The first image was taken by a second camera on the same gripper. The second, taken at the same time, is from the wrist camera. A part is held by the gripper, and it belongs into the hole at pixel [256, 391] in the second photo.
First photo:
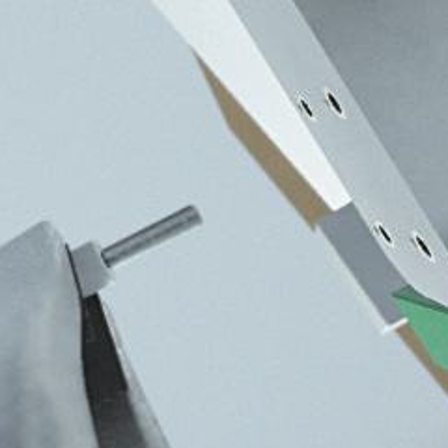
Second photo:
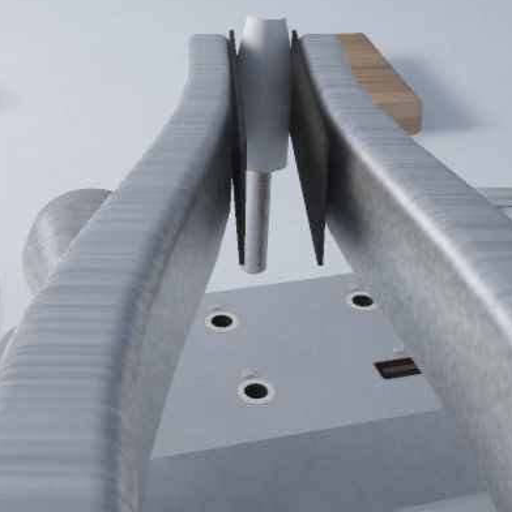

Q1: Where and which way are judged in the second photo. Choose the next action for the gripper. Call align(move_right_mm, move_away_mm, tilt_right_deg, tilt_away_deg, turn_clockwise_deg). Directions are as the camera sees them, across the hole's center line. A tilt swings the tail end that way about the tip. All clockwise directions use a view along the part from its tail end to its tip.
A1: align(0.9, 8.0, -2, -6, 0)

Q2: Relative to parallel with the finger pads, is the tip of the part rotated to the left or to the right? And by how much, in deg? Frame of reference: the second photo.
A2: left, 2 degrees
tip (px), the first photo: [199, 212]
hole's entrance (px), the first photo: [334, 102]
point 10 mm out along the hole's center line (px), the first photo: [281, 134]
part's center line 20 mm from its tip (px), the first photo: [94, 265]
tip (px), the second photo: [253, 270]
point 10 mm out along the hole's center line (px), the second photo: [257, 342]
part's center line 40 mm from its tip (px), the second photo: [266, 22]
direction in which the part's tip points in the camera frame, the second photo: [-0.03, 0.97, 0.23]
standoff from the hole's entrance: 29.0 mm
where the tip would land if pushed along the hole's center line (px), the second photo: [249, 421]
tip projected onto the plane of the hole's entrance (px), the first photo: [357, 118]

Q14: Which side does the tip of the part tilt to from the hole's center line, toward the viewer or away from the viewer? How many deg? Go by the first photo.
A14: toward, 5 degrees
